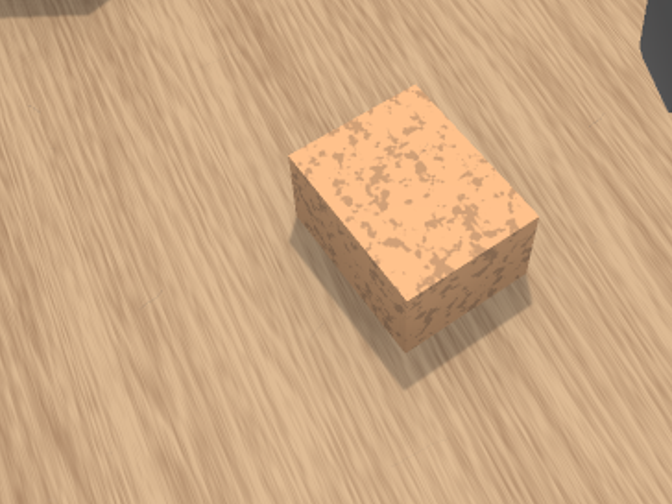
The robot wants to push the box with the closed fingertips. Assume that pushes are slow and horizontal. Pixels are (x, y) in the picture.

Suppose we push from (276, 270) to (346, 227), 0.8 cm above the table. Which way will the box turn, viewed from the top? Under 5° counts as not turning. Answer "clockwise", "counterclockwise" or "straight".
clockwise
